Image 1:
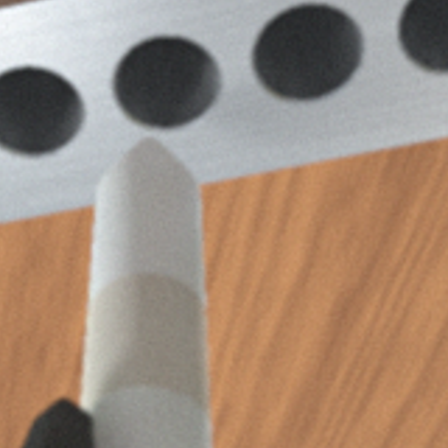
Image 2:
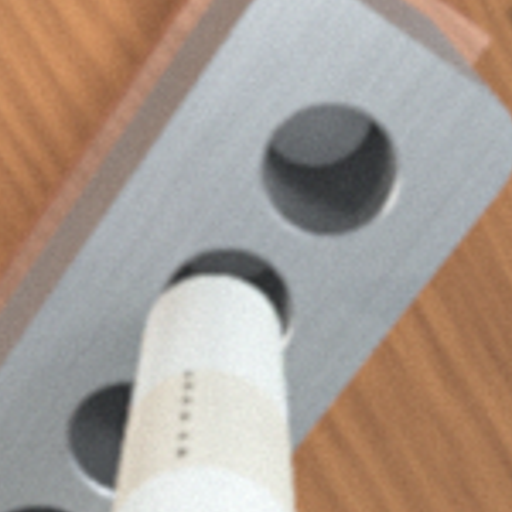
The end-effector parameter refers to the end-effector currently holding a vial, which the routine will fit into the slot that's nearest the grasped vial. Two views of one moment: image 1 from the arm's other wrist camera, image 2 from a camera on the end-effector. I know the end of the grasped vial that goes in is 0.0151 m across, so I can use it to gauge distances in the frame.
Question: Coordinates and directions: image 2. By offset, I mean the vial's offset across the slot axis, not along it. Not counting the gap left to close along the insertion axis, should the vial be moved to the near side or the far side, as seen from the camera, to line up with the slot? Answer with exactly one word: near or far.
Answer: far
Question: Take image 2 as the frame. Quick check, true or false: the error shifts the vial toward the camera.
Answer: True
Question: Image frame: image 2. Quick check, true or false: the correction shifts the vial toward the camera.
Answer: False
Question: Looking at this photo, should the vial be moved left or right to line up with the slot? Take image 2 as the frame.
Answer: It should be moved right.
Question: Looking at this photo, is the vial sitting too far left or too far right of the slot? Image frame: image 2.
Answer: It's sitting too far left.
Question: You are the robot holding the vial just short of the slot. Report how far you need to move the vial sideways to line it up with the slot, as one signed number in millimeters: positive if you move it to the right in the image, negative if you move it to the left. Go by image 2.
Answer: +1.5 mm
